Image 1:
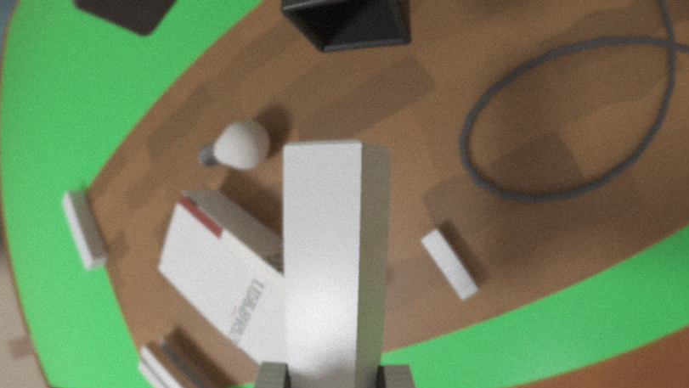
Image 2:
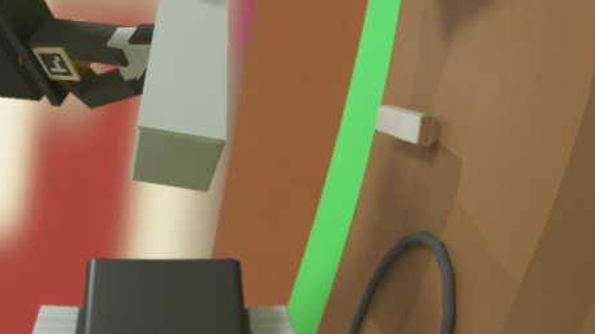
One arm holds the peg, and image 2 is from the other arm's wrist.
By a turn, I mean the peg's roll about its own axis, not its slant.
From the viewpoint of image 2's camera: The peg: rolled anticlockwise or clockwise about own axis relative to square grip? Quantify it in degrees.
Clockwise, 27°
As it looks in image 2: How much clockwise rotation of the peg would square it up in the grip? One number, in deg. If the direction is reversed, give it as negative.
-27
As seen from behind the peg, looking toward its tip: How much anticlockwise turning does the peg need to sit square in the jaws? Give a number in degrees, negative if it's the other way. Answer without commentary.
-27
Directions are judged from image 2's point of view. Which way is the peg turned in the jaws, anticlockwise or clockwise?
Clockwise
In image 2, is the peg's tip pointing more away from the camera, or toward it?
Toward
